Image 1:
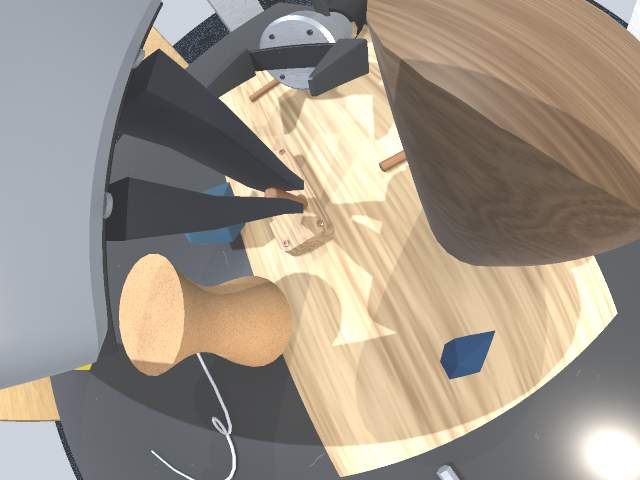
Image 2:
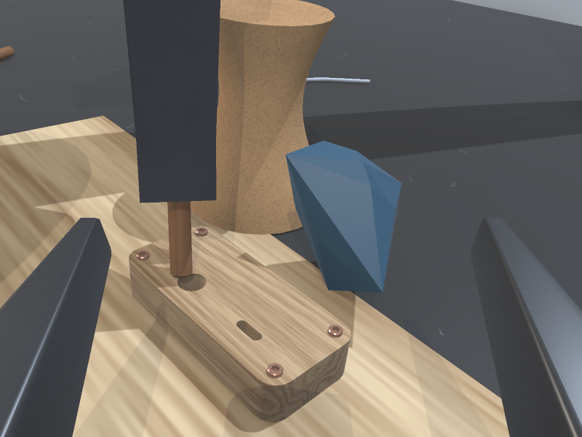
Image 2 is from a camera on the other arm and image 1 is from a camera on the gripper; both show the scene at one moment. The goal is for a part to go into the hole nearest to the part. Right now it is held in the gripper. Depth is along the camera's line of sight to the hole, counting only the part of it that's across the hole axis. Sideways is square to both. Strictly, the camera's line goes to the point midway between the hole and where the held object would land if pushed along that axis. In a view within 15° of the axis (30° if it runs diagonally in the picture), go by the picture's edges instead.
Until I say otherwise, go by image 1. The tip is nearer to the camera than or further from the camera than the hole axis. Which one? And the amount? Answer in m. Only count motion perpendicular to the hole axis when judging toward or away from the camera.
0.005 m nearer
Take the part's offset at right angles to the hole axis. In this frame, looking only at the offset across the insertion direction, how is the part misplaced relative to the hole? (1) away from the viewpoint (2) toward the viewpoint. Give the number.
2
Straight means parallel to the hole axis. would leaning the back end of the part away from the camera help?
yes
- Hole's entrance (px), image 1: (299, 200)
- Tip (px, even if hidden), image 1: (303, 204)
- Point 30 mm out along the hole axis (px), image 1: (279, 179)
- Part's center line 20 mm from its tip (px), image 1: (290, 200)
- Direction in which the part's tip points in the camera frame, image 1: [0.33, 0.00, 0.94]
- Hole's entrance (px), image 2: (191, 282)
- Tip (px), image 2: (181, 274)
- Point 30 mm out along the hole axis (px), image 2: (191, 207)
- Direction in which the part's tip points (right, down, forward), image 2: [-0.02, 0.96, 0.27]
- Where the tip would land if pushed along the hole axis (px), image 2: (181, 276)
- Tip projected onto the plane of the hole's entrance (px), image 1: (303, 205)
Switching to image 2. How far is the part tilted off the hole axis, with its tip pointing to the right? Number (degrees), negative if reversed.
1
